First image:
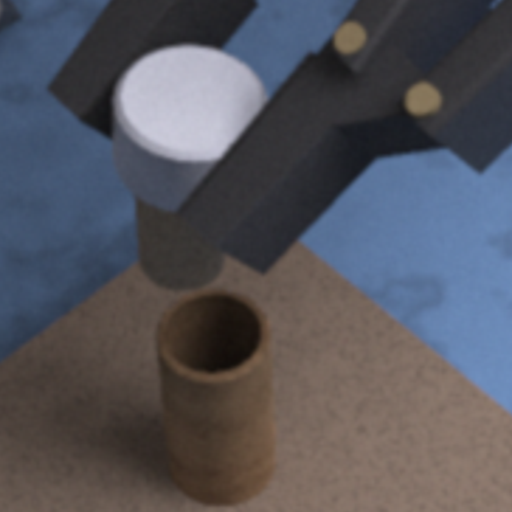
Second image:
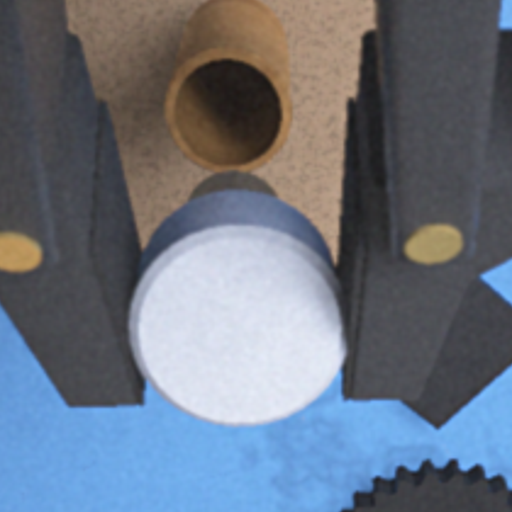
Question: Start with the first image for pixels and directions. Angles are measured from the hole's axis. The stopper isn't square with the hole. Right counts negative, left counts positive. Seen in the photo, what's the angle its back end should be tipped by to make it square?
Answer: 5°
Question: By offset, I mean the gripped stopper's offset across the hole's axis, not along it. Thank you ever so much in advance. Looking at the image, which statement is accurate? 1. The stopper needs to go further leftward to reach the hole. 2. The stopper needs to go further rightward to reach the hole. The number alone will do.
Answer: 2
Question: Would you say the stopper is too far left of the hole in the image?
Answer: Yes
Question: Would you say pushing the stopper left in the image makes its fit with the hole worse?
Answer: Yes
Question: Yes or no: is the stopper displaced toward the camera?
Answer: Yes
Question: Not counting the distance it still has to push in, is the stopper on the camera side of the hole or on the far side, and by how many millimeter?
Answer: On the camera side, 4.5 mm.
